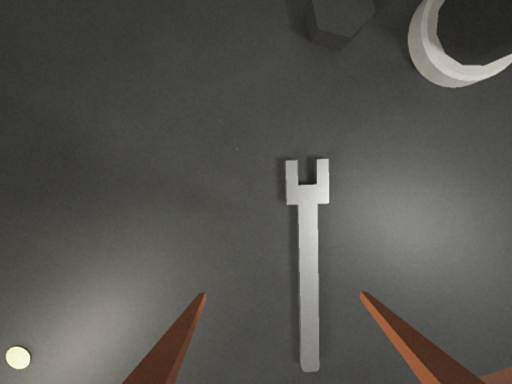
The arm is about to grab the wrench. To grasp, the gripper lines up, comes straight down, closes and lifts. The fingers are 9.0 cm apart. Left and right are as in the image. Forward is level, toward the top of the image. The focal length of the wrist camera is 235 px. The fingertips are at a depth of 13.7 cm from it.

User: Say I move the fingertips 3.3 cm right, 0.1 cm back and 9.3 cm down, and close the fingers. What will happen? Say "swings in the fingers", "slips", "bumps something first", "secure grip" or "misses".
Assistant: secure grip
